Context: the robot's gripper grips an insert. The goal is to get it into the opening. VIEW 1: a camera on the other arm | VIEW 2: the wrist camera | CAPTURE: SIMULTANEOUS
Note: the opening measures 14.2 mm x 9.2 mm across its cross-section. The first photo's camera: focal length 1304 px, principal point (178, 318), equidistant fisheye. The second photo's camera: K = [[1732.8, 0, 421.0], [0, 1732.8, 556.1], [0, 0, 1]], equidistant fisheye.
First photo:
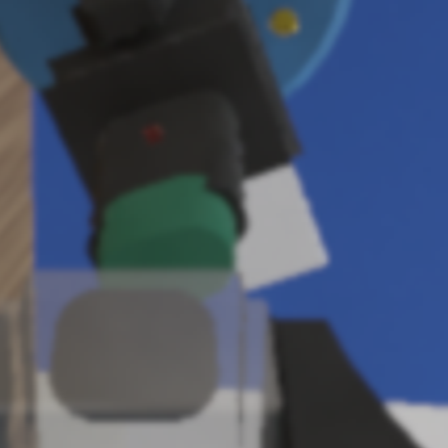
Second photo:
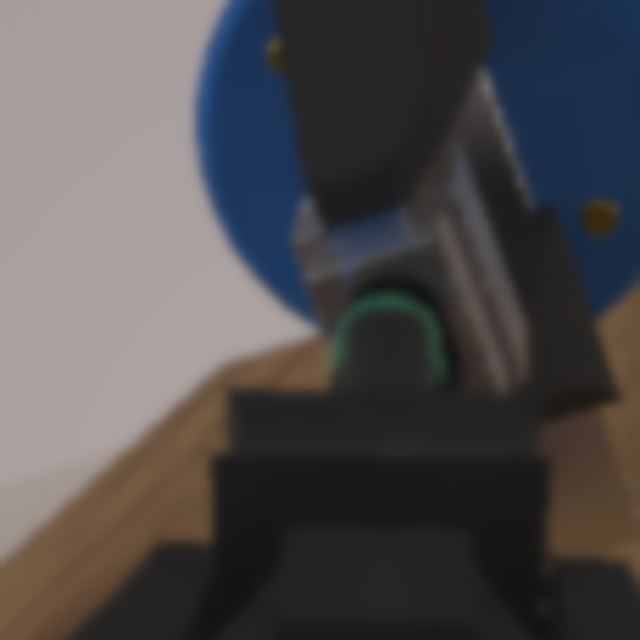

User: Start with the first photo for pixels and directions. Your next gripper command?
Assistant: Swing the insert's rear end 3° away from the camera, pivoting on its tip. Twist it 21° counterclockwise, as seen from its rear end. Move the insert 2.7 mm left. Then slide it straight in.
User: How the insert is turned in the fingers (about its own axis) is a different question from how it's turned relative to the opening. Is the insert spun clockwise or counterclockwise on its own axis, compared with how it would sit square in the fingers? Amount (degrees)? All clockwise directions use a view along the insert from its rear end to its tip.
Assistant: 0°
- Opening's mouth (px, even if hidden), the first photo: (135, 334)
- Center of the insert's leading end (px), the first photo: (166, 272)
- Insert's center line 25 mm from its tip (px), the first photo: (167, 158)
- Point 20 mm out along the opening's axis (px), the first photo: (140, 235)
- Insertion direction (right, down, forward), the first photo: [0.01, 0.49, -0.87]
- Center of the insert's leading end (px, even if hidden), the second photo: (386, 371)
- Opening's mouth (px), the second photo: (404, 346)
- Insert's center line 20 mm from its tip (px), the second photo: (383, 474)
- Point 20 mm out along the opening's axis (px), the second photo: (390, 443)
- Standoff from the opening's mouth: 11.6 mm
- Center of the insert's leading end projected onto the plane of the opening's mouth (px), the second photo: (395, 320)
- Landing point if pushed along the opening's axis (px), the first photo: (166, 333)
